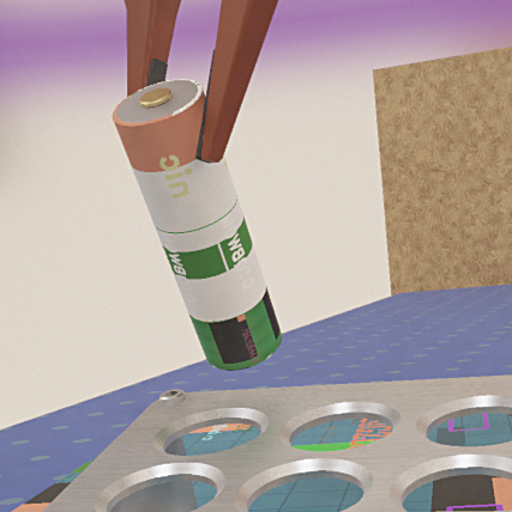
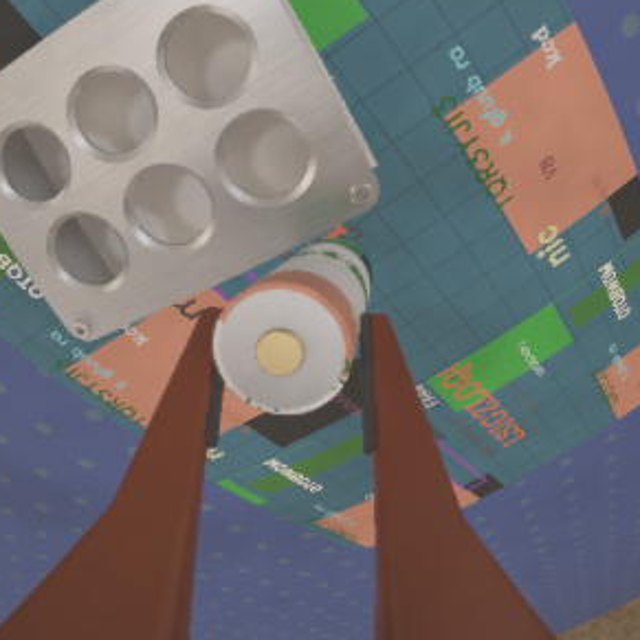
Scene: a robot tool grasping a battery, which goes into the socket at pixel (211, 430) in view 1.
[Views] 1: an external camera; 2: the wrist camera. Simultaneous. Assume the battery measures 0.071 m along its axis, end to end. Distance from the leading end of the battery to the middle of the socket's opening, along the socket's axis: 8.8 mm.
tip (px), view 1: (243, 345)
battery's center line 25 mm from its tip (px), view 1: (216, 267)
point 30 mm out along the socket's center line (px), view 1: (186, 308)
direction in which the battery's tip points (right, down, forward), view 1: [0.26, 0.73, 0.63]
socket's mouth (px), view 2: (265, 159)
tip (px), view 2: (333, 275)
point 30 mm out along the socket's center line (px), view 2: (255, 195)
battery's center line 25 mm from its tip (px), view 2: (321, 293)
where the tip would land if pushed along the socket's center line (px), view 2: (332, 261)
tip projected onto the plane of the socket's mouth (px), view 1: (249, 377)

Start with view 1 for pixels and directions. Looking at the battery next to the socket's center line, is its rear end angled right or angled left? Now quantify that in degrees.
left, 8°

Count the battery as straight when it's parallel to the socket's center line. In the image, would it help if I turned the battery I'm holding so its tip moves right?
No

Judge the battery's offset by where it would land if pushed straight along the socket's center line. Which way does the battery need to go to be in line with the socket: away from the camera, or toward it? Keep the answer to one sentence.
It needs to go toward the camera.

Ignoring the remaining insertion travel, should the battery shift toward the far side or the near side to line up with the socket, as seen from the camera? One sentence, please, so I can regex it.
It should shift toward the near side.

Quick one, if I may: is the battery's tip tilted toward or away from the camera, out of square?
Away

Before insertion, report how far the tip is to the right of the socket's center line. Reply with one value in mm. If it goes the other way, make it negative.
12.0

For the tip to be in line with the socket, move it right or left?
left

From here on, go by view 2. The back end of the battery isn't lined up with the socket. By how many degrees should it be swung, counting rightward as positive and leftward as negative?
+10°

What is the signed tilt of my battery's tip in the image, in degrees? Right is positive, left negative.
10°

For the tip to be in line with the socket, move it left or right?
left

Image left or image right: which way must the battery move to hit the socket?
Image left
